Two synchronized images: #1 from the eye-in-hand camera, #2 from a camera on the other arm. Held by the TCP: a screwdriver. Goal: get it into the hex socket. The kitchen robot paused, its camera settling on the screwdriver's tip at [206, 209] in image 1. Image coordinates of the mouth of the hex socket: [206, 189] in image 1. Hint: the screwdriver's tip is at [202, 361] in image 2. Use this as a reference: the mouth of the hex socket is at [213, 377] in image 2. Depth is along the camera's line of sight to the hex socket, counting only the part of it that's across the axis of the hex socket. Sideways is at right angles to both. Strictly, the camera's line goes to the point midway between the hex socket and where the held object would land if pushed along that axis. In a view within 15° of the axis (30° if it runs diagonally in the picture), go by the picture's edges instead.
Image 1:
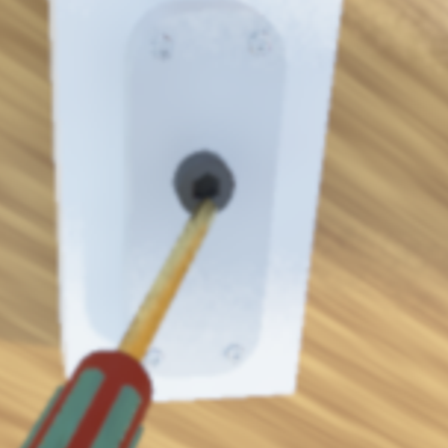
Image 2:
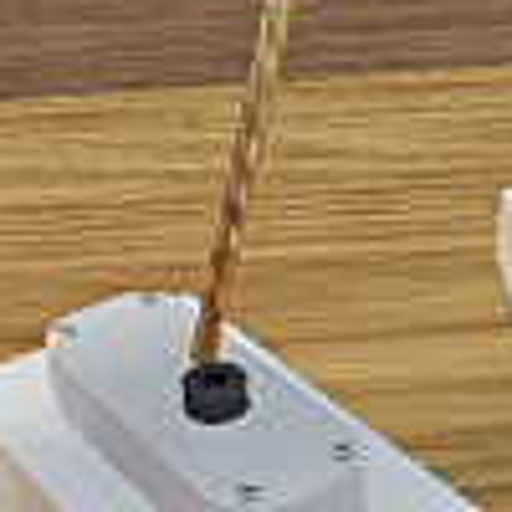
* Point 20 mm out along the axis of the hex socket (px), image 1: [226, 225]
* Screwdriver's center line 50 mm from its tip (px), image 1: [138, 337]
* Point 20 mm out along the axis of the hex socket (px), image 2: [203, 272]
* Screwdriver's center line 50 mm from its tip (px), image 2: [265, 66]
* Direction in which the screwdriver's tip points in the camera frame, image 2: [-0.20, 0.94, 0.26]
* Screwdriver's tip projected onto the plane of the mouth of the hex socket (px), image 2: [203, 369]
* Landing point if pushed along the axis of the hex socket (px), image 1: [205, 206]
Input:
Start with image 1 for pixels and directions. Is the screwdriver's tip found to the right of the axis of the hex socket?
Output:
No
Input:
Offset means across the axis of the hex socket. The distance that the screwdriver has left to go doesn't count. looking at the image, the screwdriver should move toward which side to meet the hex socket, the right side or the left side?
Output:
the right side
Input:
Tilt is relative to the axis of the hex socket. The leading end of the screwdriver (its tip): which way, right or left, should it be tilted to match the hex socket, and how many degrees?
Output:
Left, 21°
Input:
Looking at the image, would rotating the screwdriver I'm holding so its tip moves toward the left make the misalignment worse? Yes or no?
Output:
No
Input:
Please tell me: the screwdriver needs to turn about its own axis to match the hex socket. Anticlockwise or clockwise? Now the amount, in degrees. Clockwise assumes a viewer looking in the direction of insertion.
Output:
Can't tell exactly from this view: probably between 10° clockwise and 20° anticlockwise. I'd look again from closer, or from another side.
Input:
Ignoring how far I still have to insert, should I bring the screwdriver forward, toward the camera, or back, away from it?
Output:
I should bring it forward.
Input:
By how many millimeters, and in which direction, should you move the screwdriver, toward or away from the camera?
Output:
2.9 mm toward the camera
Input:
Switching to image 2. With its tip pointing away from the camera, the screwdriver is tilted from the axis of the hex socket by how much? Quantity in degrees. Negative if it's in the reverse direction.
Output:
-15
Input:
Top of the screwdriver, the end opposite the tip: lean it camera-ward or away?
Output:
Camera-ward
